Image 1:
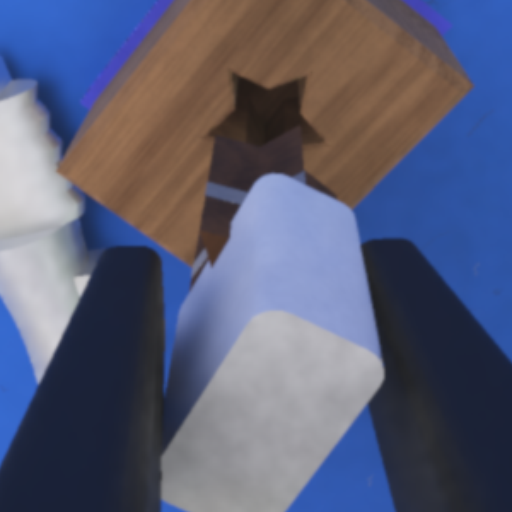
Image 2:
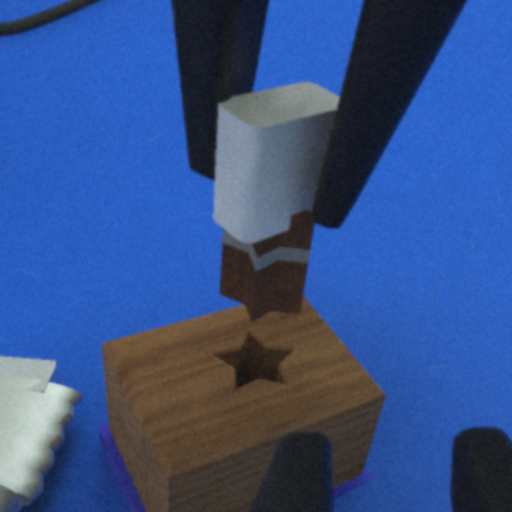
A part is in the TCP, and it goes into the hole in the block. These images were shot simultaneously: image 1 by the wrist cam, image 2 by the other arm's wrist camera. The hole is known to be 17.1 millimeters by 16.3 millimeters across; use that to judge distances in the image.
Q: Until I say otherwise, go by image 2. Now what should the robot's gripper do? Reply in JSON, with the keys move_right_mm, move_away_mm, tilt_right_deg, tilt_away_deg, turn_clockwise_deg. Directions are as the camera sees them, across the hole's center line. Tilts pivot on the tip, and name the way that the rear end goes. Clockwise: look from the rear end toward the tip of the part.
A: {"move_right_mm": 0.0, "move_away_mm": 0.0, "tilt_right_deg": 0, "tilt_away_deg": 0, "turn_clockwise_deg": 11}
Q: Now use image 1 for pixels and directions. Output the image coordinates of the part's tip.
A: (265, 180)
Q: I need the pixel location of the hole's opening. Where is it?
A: (266, 122)
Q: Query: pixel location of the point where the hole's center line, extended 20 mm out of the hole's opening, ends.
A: (265, 188)
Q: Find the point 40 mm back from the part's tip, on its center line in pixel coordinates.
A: (261, 420)
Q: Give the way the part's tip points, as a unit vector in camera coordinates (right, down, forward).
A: [0.10, -0.35, 0.93]
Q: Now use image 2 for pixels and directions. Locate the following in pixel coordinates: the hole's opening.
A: (255, 360)
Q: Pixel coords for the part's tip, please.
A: (263, 296)
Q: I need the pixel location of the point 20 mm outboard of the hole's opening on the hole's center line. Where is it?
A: (263, 289)
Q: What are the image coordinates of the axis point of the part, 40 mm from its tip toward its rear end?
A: (284, 108)
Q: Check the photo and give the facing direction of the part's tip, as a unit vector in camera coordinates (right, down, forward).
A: [-0.15, 0.76, 0.63]
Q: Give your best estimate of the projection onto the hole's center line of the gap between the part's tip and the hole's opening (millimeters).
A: 18 mm
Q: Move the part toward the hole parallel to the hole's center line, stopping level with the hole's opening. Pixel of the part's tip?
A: (256, 360)
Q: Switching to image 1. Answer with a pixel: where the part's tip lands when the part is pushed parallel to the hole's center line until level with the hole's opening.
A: (266, 122)
